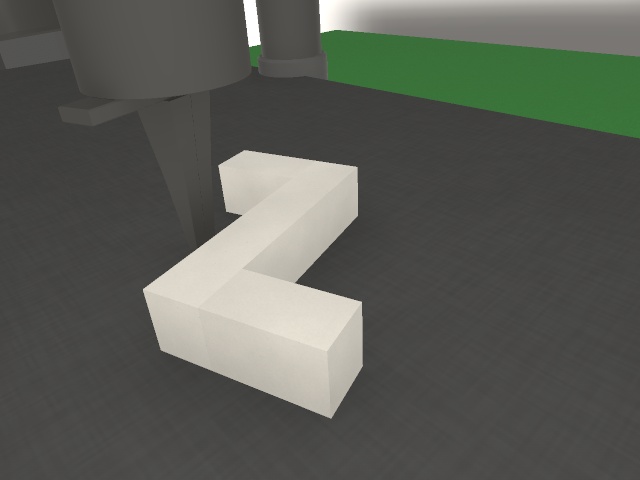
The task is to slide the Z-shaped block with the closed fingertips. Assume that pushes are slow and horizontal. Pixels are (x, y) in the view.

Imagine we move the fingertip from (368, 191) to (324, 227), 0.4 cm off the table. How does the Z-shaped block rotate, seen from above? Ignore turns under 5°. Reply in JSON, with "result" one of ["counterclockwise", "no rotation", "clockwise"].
{"result": "no rotation"}
